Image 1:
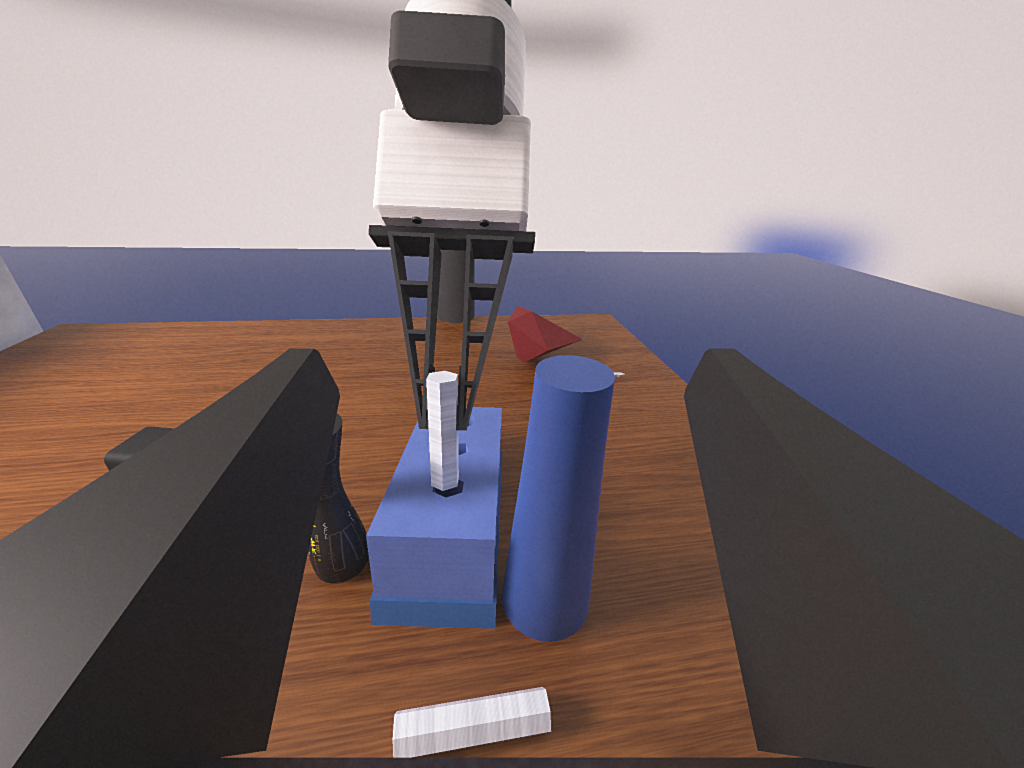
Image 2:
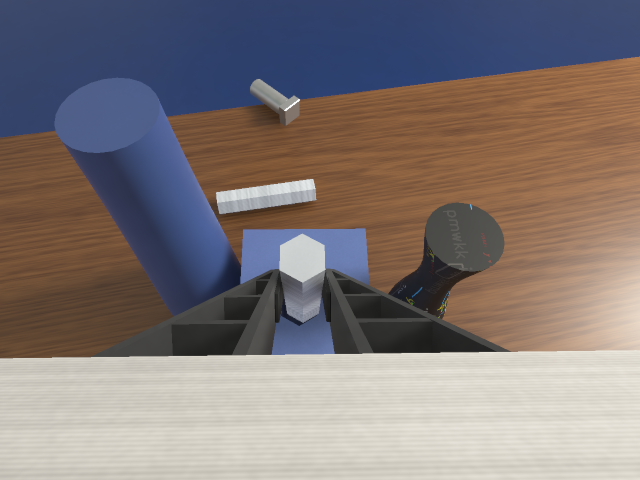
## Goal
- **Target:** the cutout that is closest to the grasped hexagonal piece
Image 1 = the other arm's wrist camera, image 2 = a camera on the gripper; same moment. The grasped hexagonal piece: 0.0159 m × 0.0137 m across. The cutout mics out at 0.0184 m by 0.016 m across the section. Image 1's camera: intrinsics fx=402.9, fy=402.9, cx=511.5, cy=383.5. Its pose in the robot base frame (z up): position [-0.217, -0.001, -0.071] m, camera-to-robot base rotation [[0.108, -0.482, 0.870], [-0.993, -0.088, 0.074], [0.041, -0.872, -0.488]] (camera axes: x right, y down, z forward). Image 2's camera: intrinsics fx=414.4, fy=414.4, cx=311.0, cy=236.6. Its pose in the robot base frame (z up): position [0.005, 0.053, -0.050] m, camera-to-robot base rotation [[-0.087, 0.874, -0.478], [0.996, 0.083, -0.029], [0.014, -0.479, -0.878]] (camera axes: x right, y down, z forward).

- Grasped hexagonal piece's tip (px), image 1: [445, 481]
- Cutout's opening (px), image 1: [448, 486]
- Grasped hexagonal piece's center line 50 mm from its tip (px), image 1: [442, 398]
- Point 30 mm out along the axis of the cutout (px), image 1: [447, 439]
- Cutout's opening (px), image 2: [299, 305]
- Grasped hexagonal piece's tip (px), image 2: [303, 304]
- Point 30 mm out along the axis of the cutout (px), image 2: [298, 287]
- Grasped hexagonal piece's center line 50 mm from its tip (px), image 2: [302, 269]
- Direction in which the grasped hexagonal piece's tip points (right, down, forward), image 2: [-0.02, 0.39, 0.92]
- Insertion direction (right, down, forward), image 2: [-0.02, 0.39, 0.92]
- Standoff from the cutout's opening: 3.0 mm
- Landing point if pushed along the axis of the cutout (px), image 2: [303, 306]
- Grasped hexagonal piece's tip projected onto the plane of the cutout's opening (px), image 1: [445, 486]

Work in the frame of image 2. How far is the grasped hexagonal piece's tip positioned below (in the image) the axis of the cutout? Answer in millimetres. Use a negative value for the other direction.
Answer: 0.4

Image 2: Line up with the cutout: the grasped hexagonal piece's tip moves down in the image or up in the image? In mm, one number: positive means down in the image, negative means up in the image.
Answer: -0.4

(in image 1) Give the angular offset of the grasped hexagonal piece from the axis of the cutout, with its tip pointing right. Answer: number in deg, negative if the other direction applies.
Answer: 0
